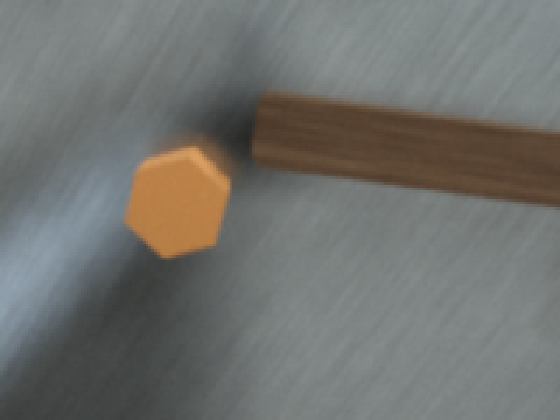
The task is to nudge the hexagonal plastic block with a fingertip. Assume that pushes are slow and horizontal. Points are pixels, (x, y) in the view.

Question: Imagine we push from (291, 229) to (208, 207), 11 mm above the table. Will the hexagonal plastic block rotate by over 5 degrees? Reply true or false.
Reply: false
